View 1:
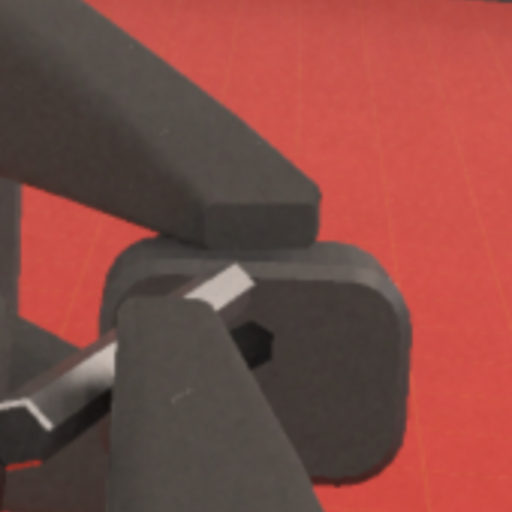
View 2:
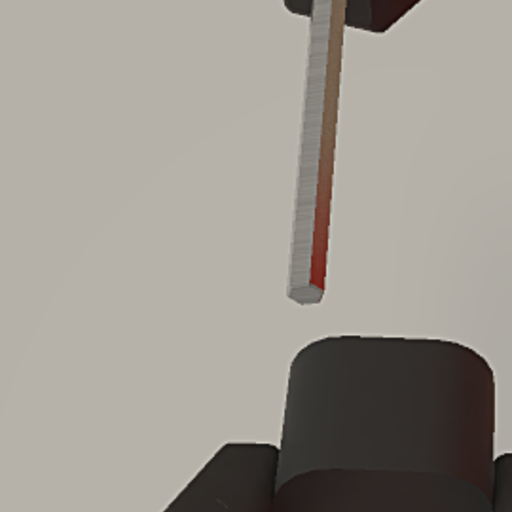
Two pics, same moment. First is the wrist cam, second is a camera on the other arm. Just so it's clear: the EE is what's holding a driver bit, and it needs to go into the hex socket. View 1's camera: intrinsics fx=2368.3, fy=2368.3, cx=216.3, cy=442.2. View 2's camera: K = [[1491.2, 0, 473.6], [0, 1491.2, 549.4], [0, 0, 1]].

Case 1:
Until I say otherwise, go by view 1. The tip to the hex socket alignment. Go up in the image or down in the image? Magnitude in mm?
down, 7 mm

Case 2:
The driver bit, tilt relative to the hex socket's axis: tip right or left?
right

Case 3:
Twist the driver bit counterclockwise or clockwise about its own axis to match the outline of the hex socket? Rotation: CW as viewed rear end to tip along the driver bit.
counterclockwise

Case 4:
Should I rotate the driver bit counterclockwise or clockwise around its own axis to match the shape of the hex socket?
counterclockwise

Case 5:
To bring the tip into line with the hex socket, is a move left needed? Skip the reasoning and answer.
no

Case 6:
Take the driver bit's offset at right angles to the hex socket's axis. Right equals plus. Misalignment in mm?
-2 mm

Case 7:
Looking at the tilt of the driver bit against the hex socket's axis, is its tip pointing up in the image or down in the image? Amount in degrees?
down, 1°

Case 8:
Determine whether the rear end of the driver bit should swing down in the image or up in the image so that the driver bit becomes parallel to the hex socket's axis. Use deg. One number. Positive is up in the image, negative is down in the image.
-1
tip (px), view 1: (228, 288)
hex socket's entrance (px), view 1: (250, 345)
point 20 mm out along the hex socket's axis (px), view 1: (260, 394)
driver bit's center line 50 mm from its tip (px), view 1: (48, 413)
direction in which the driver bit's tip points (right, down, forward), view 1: [0.19, -0.19, 0.96]
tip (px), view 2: (305, 295)
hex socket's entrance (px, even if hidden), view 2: (365, 423)
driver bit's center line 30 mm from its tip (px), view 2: (324, 57)
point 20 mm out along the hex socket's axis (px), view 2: (377, 275)
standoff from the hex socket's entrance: 14 mm
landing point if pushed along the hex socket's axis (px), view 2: (291, 402)
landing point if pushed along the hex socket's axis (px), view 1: (223, 261)
